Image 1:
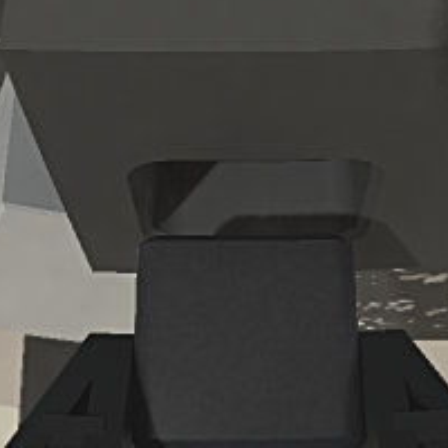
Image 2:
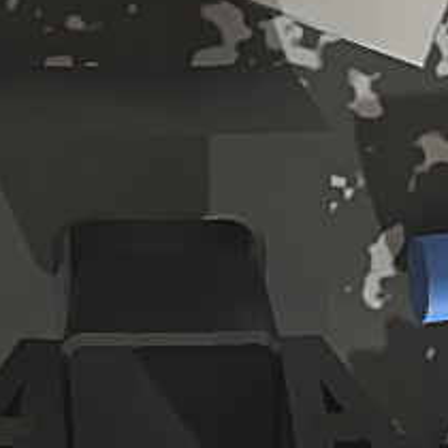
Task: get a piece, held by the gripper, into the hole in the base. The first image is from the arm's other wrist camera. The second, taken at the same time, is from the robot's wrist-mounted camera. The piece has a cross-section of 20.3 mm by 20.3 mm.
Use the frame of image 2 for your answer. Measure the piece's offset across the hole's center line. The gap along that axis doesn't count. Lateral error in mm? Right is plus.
1.1 mm
